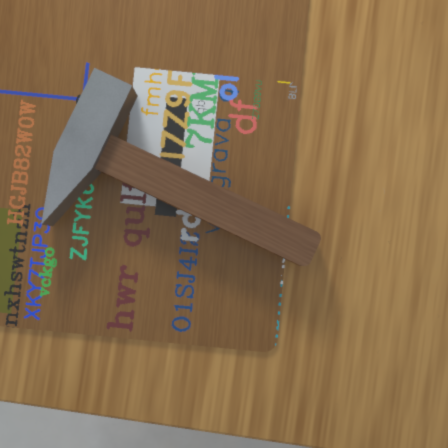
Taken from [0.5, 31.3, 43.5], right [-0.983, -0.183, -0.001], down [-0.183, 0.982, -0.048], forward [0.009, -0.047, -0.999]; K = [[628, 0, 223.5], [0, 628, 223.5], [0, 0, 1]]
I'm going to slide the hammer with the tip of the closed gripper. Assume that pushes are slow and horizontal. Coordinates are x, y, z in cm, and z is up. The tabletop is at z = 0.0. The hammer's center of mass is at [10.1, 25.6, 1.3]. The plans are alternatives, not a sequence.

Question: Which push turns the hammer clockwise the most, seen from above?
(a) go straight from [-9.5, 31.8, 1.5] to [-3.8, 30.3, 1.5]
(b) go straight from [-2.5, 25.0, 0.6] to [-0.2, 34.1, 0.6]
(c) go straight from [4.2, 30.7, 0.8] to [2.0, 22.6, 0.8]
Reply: (b)
